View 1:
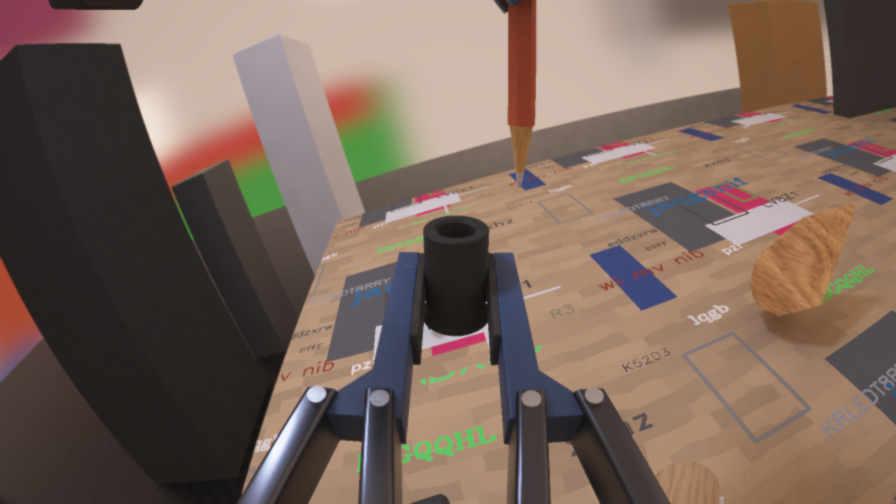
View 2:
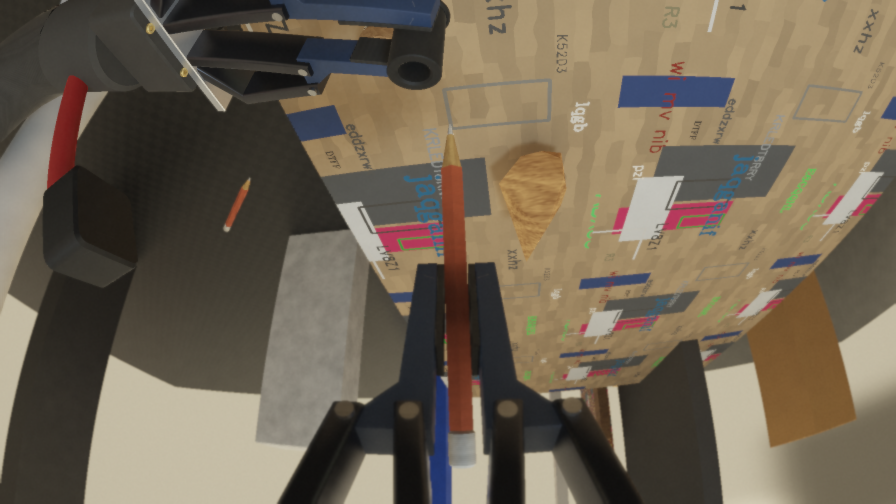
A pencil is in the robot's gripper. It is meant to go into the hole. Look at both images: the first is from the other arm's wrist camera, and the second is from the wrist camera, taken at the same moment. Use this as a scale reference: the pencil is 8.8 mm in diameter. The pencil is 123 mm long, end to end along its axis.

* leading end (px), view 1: [519, 187]
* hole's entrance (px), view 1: [456, 228]
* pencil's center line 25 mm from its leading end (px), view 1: [521, 110]
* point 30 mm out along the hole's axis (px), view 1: [456, 130]
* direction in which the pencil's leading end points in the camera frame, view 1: [0.01, 0.92, 0.40]
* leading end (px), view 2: [449, 125]
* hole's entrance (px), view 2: [414, 73]
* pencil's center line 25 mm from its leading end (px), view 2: [452, 182]
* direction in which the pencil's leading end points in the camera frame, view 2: [-0.03, -0.95, 0.30]
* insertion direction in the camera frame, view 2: [0.05, -0.96, 0.29]
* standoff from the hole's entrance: 9 mm
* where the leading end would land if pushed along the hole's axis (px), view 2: [450, 107]
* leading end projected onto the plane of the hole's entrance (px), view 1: [517, 211]
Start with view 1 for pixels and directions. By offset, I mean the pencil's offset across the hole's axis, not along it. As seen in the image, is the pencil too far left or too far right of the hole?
Too far right
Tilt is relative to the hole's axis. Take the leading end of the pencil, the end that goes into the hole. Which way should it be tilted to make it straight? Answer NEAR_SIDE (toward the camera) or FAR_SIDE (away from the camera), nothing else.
FAR_SIDE
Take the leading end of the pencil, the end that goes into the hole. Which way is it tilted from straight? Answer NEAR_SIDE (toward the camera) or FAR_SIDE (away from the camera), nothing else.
NEAR_SIDE
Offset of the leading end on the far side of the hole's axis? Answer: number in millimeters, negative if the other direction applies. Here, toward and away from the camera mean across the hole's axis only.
15
